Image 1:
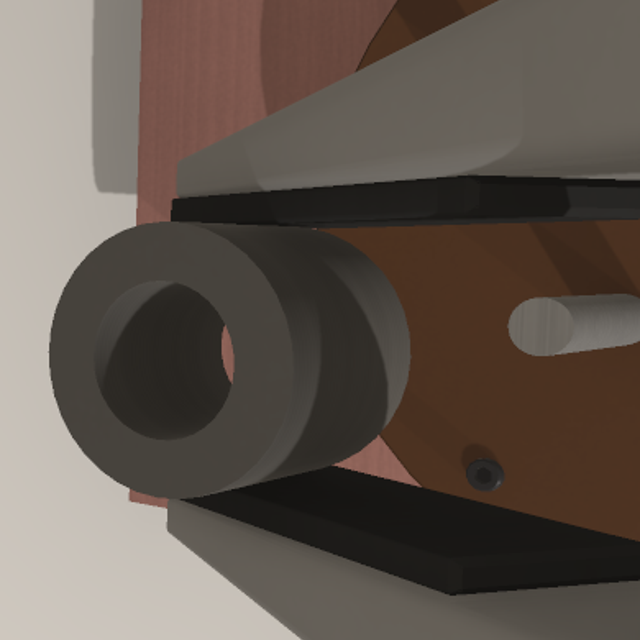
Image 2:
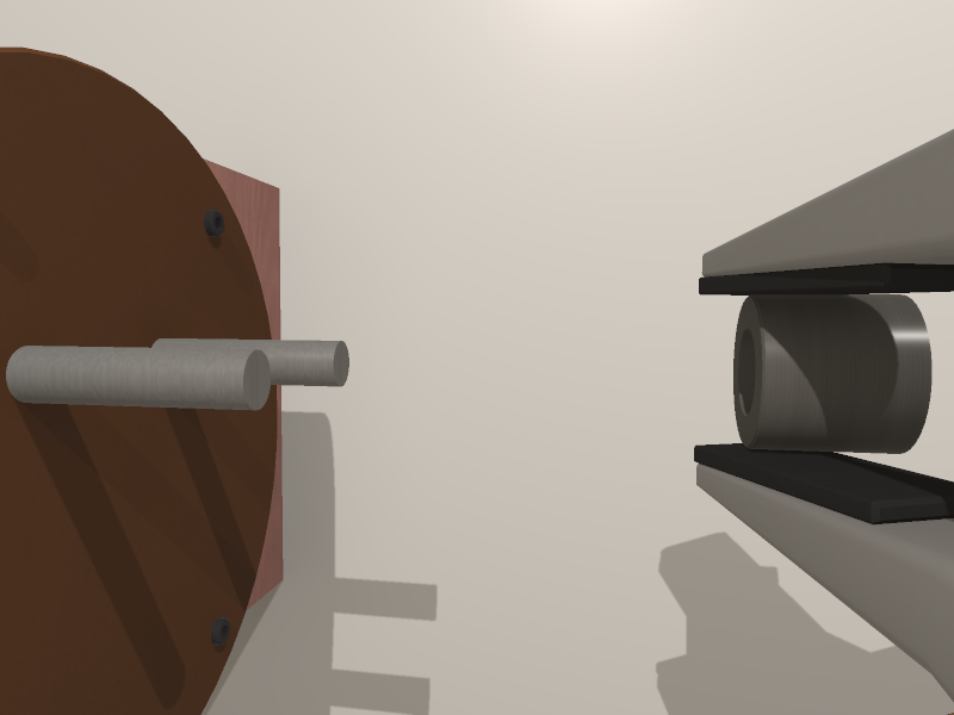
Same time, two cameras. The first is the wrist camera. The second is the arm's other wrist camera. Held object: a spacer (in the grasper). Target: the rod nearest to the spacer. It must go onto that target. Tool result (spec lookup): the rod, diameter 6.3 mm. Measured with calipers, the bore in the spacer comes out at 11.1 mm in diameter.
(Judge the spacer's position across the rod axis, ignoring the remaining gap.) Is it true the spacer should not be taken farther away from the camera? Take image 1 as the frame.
Yes
